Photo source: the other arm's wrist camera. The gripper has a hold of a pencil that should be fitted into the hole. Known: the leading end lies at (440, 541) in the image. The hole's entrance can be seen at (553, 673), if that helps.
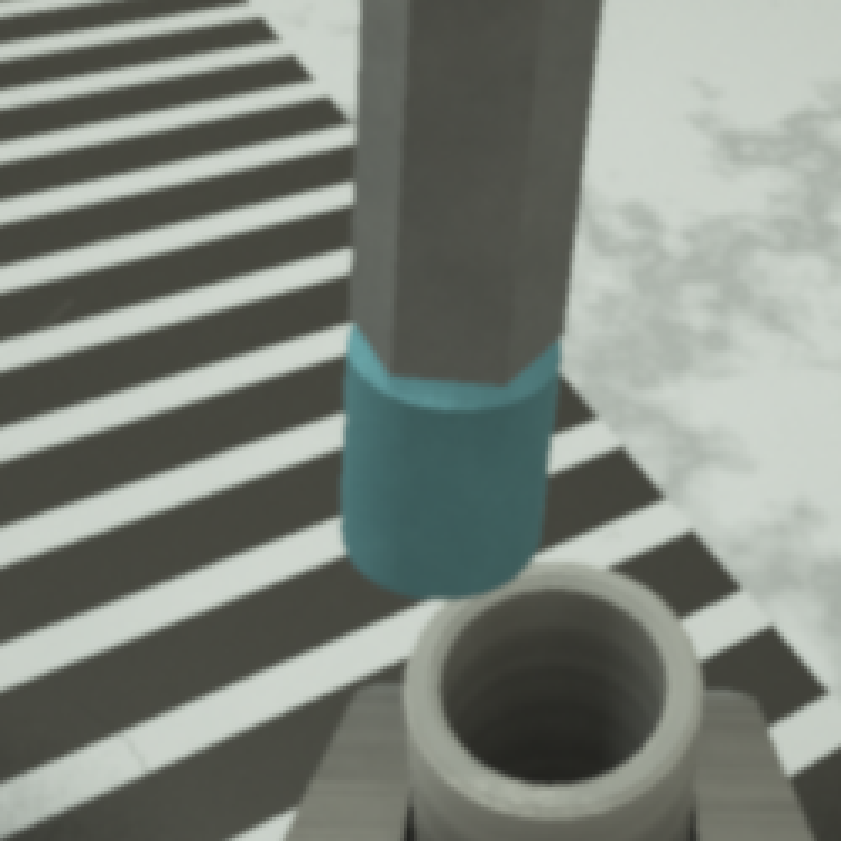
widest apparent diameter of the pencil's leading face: 158 px
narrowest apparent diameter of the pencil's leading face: 112 px
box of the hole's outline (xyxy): [439, 582, 667, 778]
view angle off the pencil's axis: 47 deg
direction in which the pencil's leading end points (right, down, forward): [-0.10, 0.90, 0.43]
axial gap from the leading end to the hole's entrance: 9.9 mm
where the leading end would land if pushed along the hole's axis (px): (447, 669)
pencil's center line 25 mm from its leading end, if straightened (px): (416, 111)
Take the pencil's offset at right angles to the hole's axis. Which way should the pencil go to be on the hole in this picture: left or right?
right
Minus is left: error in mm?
-5.7 mm
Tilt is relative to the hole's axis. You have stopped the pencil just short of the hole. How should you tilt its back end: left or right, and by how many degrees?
Left, 5°
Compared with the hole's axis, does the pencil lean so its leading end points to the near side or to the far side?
near side
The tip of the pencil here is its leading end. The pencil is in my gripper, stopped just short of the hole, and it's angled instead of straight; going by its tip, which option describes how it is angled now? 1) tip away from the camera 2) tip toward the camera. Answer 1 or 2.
2
